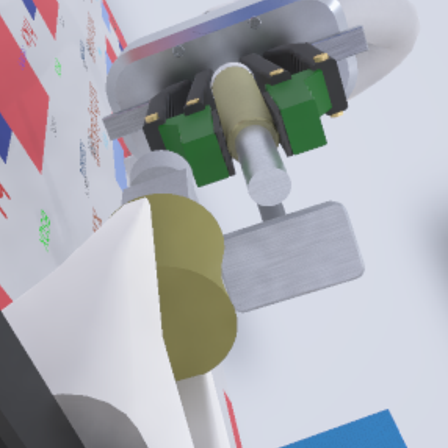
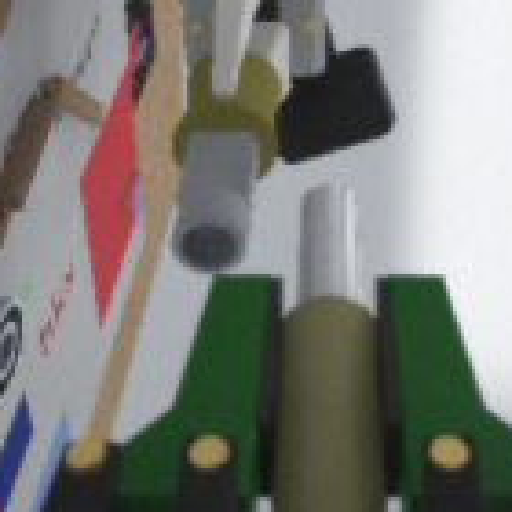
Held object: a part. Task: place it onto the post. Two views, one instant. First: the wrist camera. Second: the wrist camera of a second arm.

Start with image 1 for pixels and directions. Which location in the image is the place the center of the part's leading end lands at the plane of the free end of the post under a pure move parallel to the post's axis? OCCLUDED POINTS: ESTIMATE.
(161, 174)

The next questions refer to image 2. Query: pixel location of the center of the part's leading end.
(208, 246)

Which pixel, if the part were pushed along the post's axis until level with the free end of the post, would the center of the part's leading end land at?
(207, 255)

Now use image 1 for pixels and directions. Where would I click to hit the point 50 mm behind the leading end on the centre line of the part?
(162, 298)

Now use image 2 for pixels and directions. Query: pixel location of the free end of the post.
(329, 205)

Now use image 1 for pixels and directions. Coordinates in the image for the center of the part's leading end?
(161, 178)

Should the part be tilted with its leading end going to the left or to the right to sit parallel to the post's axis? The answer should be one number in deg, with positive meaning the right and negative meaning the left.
-1

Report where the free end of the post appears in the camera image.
(269, 187)

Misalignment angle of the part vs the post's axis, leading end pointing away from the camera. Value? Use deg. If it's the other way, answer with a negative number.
1

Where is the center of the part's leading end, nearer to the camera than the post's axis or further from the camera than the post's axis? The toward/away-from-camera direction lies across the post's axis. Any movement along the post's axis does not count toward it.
Nearer

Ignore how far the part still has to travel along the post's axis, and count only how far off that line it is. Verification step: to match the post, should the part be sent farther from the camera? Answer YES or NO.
YES

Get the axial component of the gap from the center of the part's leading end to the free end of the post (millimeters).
2.3 mm

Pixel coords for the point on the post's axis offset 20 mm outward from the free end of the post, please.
(284, 226)

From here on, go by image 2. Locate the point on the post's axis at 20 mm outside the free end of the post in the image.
(329, 141)
